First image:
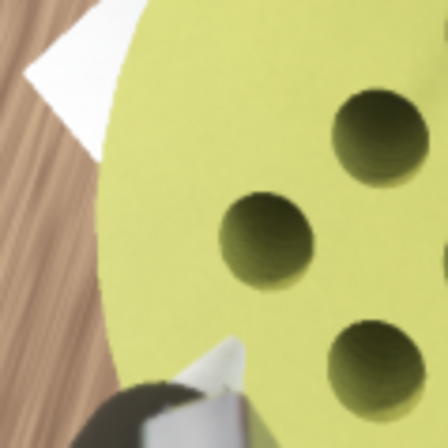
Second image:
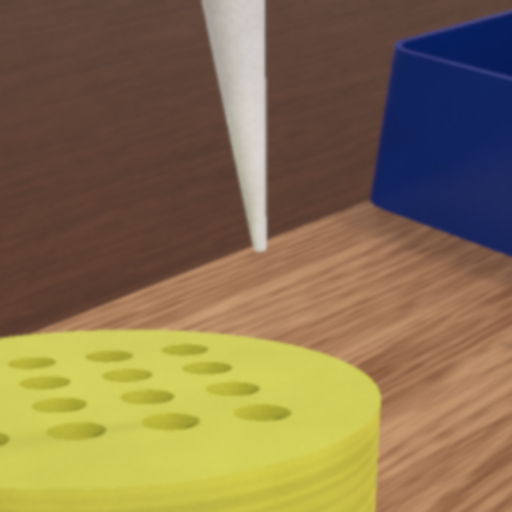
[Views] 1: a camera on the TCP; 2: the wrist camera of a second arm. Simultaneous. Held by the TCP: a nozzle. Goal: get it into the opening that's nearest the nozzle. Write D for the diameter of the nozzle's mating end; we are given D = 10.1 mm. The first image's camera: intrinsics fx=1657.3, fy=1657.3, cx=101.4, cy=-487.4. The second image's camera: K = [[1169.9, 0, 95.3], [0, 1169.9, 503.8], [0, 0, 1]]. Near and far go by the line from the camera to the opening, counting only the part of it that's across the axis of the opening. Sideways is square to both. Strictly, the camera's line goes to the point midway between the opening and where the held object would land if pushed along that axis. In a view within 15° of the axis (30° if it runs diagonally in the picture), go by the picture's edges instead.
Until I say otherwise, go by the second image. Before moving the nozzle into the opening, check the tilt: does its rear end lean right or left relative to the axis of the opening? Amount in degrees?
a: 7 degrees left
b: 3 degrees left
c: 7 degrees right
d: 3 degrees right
a

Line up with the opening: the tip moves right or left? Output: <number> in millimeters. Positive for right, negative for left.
0.7

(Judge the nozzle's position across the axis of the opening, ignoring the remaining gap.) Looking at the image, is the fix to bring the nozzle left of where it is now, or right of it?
The fix is to bring it right.

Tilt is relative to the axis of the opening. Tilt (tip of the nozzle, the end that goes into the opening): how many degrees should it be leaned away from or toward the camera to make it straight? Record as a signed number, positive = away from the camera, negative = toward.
-8°

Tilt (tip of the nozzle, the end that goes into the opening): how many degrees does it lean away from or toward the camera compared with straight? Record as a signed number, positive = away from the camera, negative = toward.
8°
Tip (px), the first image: [233, 348]
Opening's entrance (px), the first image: [266, 241]
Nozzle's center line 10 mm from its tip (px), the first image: [221, 373]
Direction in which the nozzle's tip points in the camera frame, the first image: [0.18, 0.26, 0.95]
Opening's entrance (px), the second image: [262, 412]
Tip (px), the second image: [260, 249]
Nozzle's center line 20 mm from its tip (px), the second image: [247, 131]
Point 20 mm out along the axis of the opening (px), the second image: [263, 302]
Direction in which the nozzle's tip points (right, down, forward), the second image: [0.17, 0.87, 0.46]
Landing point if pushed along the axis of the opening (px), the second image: [258, 412]
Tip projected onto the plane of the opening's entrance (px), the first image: [274, 243]
